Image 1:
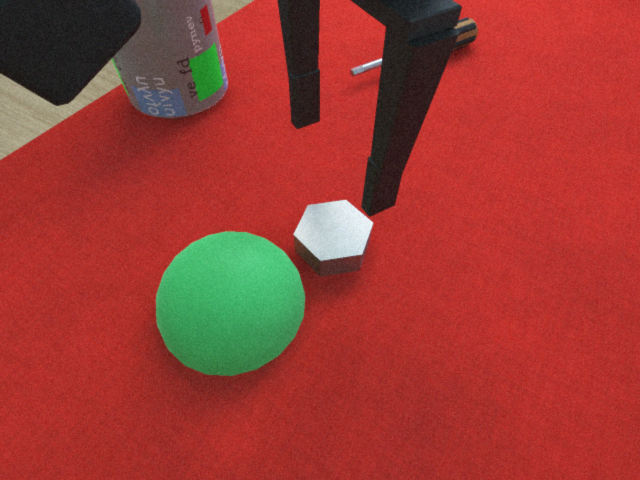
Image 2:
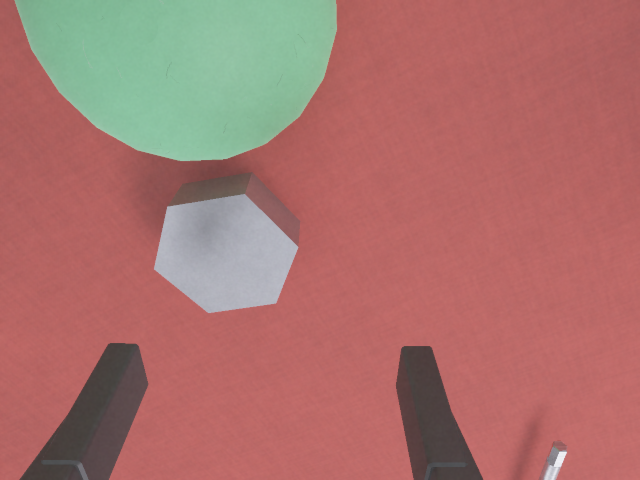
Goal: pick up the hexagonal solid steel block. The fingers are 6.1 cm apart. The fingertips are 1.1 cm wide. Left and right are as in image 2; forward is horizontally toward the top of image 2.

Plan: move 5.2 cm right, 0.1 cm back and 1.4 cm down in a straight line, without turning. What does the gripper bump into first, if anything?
Nothing
